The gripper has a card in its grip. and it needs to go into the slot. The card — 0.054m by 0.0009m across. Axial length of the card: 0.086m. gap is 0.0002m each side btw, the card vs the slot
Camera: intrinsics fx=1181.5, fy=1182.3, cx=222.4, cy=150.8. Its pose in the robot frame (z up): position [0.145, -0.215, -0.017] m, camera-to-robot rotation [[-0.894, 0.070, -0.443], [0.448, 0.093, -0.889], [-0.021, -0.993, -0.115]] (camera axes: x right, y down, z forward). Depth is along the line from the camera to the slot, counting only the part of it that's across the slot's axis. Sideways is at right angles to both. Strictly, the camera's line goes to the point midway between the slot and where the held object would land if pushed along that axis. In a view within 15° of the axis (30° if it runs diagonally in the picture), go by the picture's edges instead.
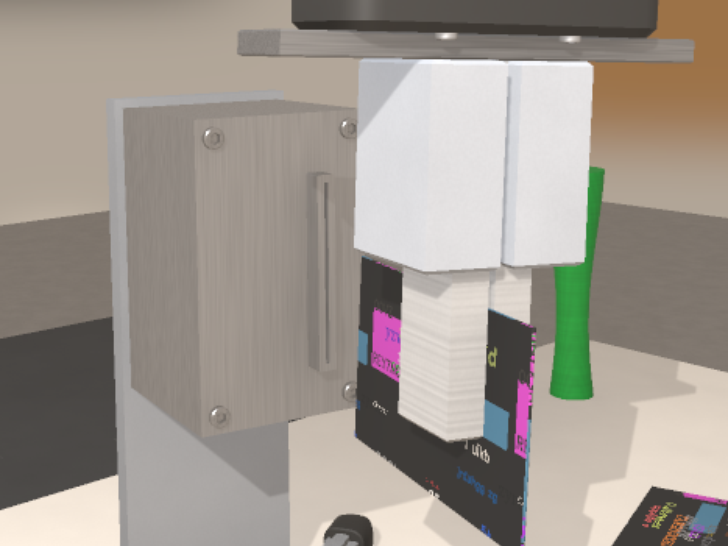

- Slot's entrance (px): (327, 273)
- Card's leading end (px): (359, 346)
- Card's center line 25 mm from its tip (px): (399, 370)
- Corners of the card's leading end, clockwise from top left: (361, 260), (363, 260), (357, 431), (354, 431)
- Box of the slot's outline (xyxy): [324, 186, 329, 359]
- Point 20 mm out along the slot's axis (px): (364, 286)
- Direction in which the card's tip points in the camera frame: [-0.34, -0.10, 0.94]
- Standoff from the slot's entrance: 8.6 mm
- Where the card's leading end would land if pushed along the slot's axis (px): (343, 339)

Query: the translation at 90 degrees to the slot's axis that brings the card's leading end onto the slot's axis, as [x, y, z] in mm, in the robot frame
[5.4, 0.0, 20.8]

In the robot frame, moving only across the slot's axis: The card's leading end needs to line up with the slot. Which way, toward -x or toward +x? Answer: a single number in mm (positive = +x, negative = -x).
5.4

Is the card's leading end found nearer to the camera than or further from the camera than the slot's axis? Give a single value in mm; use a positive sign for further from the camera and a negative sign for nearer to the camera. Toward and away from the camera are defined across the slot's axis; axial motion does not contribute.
13.9

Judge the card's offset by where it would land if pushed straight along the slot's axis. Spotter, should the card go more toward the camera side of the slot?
Yes

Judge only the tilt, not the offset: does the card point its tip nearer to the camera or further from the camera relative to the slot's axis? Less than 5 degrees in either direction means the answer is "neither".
Further

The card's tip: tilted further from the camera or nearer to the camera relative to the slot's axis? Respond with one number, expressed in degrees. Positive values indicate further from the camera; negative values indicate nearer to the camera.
6

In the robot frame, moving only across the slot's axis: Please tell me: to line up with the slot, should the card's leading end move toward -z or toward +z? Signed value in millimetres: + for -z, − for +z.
-20.8

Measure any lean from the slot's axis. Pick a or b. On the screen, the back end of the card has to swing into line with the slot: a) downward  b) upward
b

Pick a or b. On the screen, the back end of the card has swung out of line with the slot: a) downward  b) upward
a

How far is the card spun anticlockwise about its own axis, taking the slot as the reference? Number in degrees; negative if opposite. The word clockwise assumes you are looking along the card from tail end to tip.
-3

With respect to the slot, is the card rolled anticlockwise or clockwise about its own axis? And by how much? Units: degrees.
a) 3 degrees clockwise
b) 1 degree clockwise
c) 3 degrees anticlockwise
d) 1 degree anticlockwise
a

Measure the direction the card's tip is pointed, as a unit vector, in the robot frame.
[-0.12, -0.99, 0.00]
